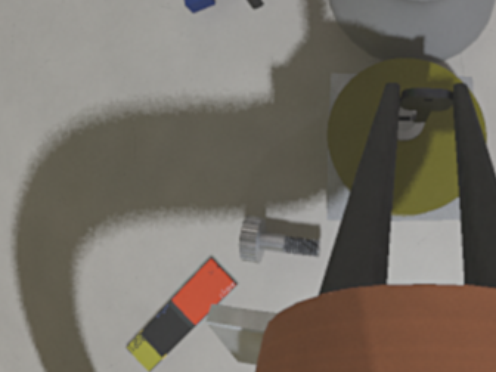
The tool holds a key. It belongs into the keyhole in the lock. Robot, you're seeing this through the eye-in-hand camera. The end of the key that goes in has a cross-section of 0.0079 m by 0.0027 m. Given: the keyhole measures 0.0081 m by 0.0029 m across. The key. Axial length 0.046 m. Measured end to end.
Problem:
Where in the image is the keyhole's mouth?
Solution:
[403, 118]

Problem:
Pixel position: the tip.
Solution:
[417, 120]

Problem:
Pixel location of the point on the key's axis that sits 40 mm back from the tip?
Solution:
[427, 97]

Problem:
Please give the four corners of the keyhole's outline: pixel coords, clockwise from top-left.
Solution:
[396, 116], [410, 116], [410, 121], [396, 121]

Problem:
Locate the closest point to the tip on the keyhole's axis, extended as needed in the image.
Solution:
[406, 110]

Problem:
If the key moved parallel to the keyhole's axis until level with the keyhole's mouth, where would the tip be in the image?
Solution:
[413, 128]

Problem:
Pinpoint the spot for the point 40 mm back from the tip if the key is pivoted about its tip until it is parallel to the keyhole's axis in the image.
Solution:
[427, 97]

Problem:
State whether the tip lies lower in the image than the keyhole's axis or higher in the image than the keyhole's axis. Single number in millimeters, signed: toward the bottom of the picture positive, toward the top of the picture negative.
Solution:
5.3

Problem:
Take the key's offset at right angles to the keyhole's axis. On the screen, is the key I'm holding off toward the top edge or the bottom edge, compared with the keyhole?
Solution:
bottom
